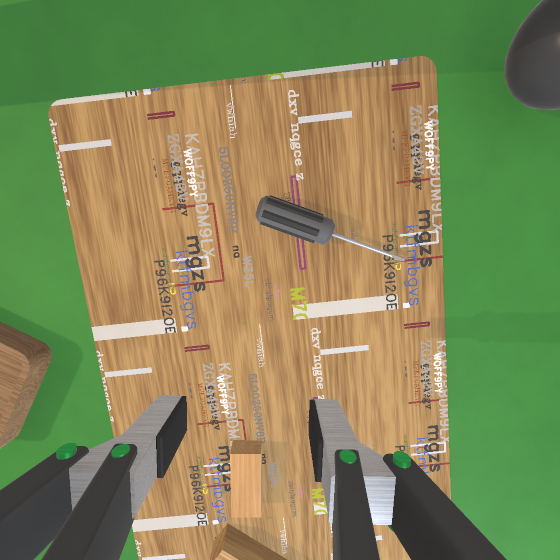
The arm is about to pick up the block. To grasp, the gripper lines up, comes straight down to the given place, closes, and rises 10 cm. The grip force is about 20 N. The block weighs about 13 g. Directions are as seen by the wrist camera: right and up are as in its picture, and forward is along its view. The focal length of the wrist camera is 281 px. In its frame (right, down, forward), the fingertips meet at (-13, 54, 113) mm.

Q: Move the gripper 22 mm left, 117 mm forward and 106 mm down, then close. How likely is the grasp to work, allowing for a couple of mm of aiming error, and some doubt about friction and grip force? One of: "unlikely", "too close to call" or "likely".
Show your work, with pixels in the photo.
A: Open fingertips: (208, 474) and (267, 475)
Their height above the table: 12 mm
Way in: clear.
The fingers overlap it by 4 mm from their tips.
Width at the pads: 24 mm
Once gripped, the pads press on it head-on.
Weight: about 13 g
Center of mass: (247, 478), 6 mm horizontally from the middle of where it's gripped
The pads can hold that.
Answer: likely
